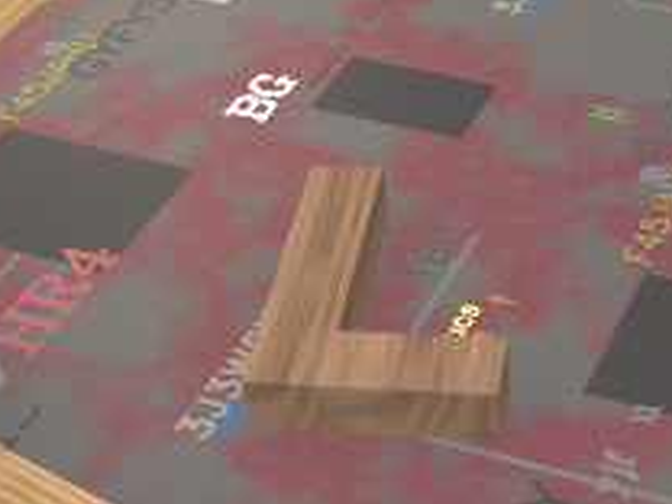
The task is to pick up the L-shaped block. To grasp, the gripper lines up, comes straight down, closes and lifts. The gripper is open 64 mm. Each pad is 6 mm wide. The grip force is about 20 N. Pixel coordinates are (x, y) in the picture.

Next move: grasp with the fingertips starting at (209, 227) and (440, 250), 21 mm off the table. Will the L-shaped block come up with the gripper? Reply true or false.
false
